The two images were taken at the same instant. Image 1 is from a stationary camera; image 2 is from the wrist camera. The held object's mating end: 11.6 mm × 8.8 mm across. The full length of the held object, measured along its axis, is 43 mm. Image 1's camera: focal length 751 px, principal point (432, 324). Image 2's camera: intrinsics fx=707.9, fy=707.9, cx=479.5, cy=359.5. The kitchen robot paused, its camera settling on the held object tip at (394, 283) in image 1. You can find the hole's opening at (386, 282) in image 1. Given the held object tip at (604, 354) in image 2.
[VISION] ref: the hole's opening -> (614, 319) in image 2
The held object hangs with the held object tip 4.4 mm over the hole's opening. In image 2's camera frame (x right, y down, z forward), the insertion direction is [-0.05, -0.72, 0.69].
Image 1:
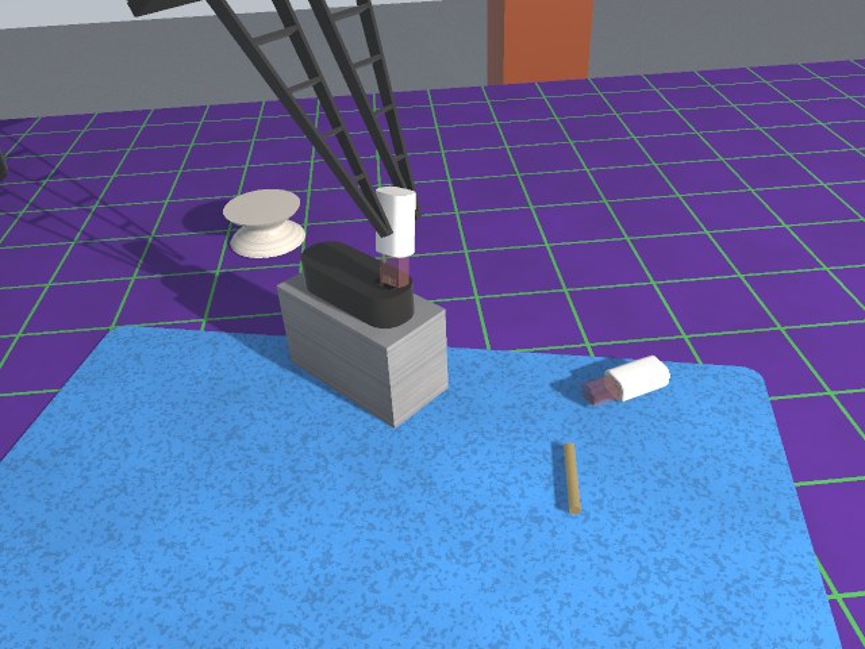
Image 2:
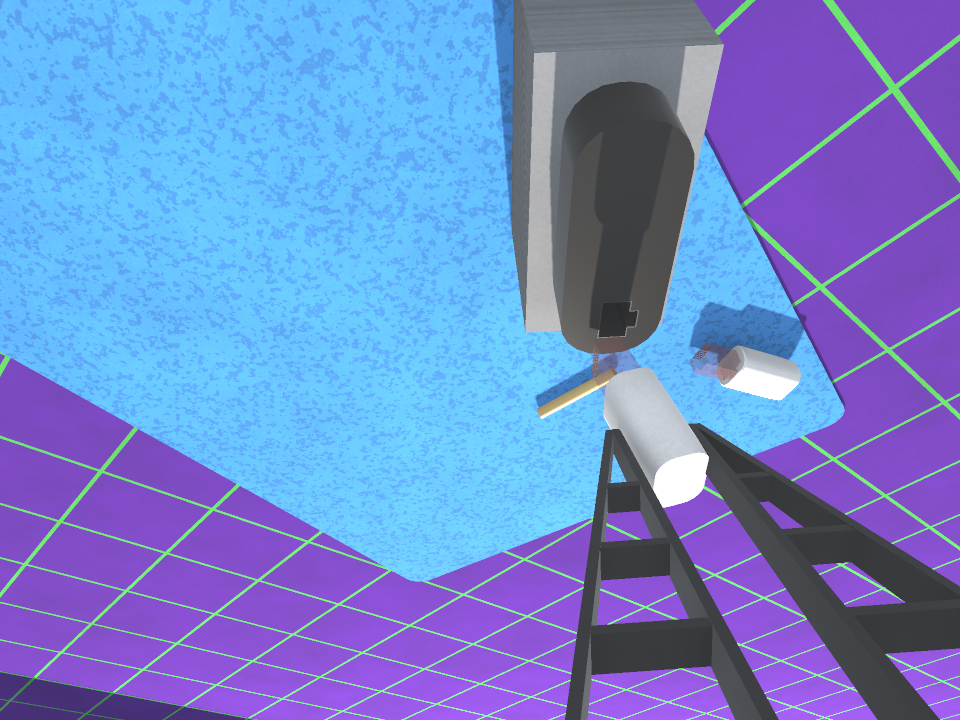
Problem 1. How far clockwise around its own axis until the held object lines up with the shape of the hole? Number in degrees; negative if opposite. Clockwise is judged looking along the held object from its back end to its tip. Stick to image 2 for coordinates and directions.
2
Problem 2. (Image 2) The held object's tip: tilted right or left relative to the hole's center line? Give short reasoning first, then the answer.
Tip at (604, 354)
30 mm back along its center line: (654, 438)
If it were straight, that would be at (626, 449)
The difference has a component of 29.6 px right
At about 4.49 px/mm, that's 29.6 / 4.49 = 6.6 mm
Its back end leans asin(6.6 / 30) = 13° that way, so its tip points left
Answer: Left
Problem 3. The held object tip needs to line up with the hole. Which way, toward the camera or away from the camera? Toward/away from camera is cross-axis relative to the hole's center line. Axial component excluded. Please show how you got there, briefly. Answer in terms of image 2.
Image 2: tip at (604, 354), hole at (614, 319)
Image 1: tip at (394, 283), hole at (386, 282)
Let g be the gap along the axis, d the offset away from image 2's camera, and s the offset to the right in image 2
s ≈ -4.6 mm
In image 2 it looks 8.1 mm out along the axis: 0.71 g + 0.71 d + 0.01 s = 8.1
In image 1 it looks -0.5 mm out along the axis: 0.84 g - 0.29 d + 0.46 s = -0.5
Solving: g = 4.4 mm, d = 7.1 mm
Answer: Toward
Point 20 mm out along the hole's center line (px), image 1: (382, 245)
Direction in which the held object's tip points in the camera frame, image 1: [-0.03, 0.91, 0.41]
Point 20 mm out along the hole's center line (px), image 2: (629, 378)
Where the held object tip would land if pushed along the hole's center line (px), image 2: (601, 343)
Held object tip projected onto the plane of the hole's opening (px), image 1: (394, 291)
